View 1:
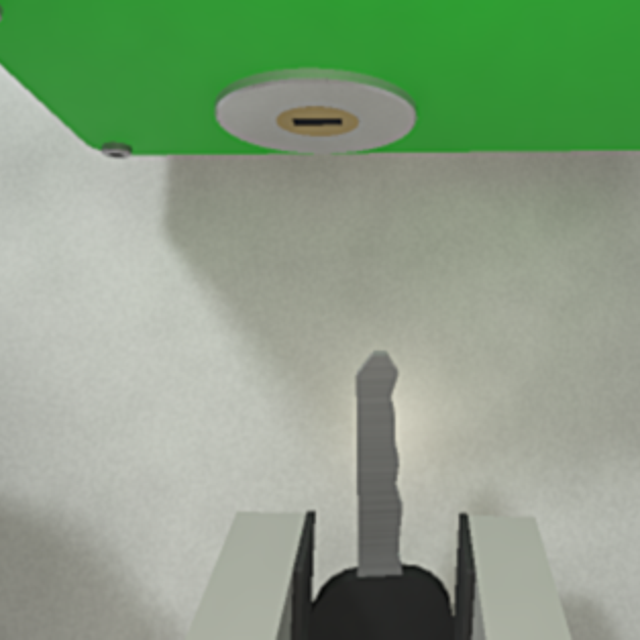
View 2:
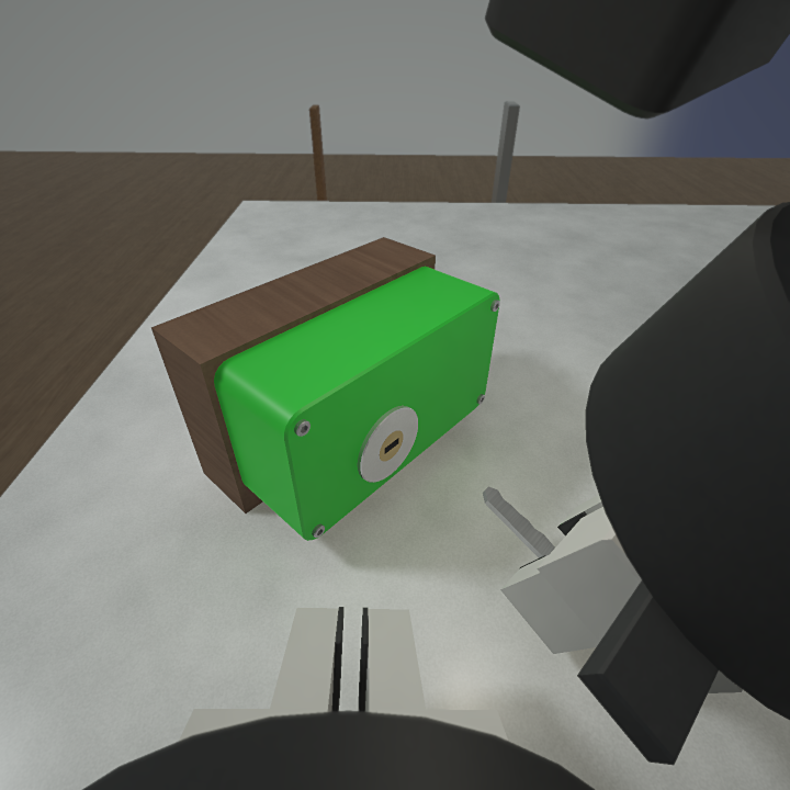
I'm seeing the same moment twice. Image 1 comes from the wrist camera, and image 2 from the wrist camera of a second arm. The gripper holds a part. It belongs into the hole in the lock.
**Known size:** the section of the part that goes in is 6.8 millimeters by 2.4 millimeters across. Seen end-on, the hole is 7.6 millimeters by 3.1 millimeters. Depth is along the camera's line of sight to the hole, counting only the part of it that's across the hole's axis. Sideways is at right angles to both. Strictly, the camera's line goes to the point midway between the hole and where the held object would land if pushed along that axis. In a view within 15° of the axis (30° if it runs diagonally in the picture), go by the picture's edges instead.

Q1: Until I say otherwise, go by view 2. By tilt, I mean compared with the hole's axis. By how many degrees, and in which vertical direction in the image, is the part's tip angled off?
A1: 13° up
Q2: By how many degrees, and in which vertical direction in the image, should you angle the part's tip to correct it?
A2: 13° down
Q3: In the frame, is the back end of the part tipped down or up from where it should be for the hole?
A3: down
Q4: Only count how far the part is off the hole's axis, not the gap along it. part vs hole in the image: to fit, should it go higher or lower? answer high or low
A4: low
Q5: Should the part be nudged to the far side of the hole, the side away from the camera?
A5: No
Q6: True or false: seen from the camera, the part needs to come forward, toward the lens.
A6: True
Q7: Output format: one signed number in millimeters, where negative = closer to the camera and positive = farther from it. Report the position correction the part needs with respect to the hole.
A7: -8.6
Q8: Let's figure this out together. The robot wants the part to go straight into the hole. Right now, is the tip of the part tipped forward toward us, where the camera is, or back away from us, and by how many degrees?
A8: Forward toward us, 17 degrees.
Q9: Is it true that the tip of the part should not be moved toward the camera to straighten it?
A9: Yes
